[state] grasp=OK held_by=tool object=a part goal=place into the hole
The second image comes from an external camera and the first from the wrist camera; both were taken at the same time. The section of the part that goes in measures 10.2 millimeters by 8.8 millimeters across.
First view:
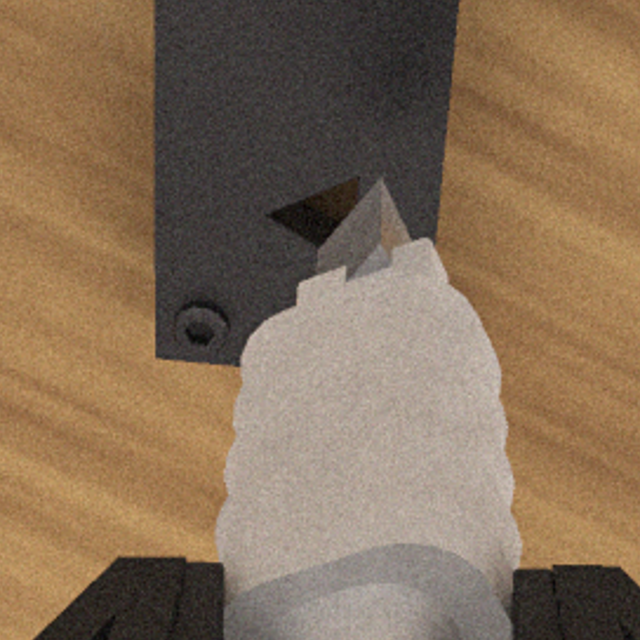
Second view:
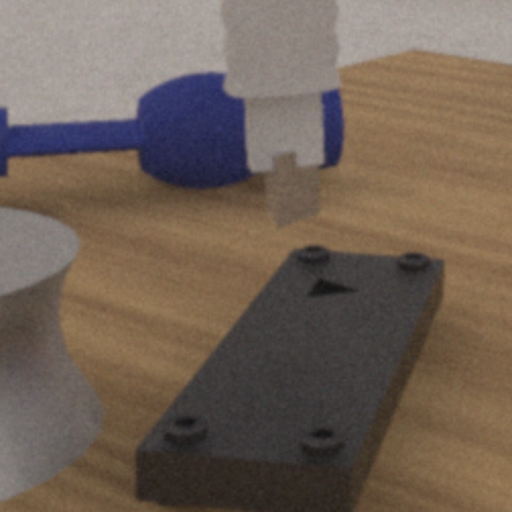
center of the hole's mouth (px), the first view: [325, 221]
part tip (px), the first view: [373, 227]
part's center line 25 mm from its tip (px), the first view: [371, 380]
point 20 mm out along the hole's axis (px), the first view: [304, 323]
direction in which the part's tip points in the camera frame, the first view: [0.02, -0.44, 0.90]
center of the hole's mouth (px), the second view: [329, 288]
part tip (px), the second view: [288, 218]
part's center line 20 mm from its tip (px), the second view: [283, 109]
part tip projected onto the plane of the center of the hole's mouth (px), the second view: [286, 303]
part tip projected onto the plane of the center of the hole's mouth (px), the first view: [383, 153]
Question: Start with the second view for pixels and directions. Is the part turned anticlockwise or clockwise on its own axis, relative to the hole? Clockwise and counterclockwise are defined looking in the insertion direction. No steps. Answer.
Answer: anticlockwise
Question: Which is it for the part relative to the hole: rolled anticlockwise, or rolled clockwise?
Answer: anticlockwise
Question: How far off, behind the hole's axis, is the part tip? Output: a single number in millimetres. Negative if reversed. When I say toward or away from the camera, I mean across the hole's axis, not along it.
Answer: -7.3
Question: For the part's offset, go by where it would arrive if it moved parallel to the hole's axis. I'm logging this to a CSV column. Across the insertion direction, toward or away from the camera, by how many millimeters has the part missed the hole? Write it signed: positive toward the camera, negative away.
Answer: 7.3
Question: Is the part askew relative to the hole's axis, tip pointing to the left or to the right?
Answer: right
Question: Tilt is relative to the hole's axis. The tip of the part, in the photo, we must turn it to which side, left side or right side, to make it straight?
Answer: left
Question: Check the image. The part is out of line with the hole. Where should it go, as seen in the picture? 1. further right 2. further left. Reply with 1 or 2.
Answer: 1
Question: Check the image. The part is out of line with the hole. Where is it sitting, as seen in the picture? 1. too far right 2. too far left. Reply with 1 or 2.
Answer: 2
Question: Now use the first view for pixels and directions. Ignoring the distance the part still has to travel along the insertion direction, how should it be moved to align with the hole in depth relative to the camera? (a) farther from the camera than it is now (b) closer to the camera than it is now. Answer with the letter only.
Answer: a
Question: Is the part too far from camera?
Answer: No
